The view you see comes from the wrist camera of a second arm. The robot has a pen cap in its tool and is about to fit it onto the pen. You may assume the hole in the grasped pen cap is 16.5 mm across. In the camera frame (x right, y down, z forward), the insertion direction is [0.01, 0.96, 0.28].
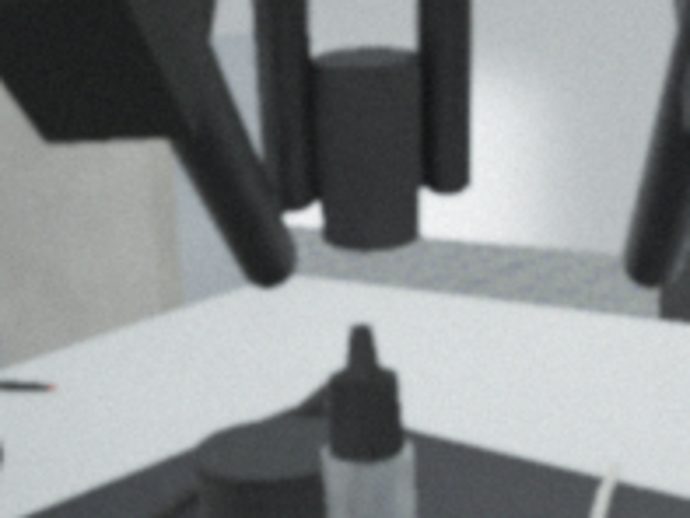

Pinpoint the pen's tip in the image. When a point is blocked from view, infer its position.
[360, 325]
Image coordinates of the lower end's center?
[371, 234]
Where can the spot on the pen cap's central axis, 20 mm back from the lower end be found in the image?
[367, 135]
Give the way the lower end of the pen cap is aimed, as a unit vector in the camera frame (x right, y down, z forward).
[-0.01, 0.89, 0.45]
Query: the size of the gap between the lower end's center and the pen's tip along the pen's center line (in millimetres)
17.7
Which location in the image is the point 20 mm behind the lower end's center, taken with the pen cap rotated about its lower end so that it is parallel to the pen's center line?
[368, 131]
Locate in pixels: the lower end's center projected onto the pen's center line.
[356, 237]
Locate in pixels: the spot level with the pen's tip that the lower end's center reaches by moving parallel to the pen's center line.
[375, 322]
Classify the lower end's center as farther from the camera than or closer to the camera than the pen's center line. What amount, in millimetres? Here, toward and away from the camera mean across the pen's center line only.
Unclear from this view: probably between 1.0 mm closer and 10.0 mm farther. A closer look or another angle would help.
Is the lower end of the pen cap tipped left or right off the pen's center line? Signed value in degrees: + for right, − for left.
+1
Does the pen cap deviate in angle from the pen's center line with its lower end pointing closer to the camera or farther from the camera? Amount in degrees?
10° farther
